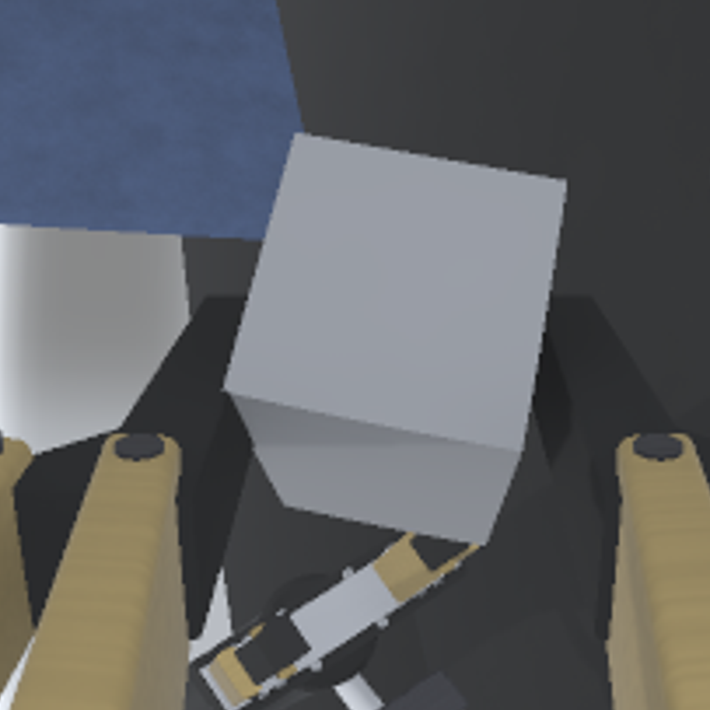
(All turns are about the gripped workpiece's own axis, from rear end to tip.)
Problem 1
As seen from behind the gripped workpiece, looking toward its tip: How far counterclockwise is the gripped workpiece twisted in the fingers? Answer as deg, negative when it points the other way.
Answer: -12
